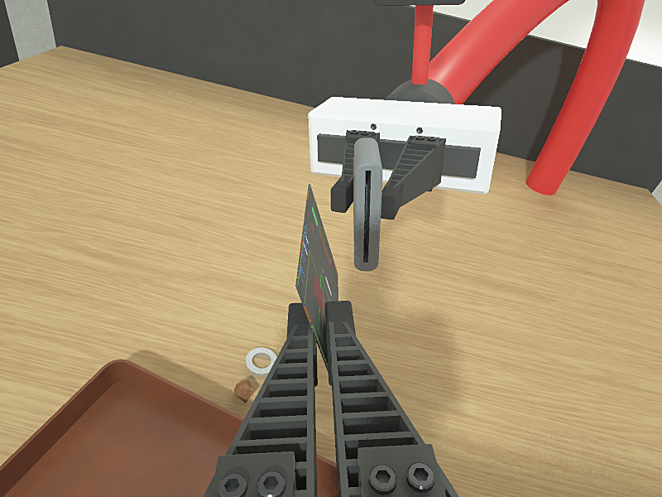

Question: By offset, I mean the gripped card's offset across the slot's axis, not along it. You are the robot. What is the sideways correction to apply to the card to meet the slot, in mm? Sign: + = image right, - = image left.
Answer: +23 mm
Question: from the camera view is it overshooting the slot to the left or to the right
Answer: to the left
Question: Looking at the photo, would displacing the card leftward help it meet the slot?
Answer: No
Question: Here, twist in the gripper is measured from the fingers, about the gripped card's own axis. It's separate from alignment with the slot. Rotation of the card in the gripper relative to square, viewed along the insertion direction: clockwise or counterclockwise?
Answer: Counterclockwise
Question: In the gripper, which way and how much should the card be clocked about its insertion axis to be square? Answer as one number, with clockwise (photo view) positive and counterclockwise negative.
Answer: 14°
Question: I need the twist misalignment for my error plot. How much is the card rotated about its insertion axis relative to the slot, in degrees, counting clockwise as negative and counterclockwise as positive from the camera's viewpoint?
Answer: 14°
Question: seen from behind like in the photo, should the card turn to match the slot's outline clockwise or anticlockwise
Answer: clockwise
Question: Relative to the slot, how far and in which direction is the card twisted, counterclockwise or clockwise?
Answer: It's twisted 14° counterclockwise.
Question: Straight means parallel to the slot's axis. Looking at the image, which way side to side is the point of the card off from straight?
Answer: Left
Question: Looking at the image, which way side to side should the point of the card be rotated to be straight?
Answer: Right
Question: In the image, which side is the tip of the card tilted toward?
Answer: Left
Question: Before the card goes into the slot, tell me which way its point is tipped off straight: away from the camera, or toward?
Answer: Away
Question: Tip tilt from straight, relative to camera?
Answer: 2° away from the camera.
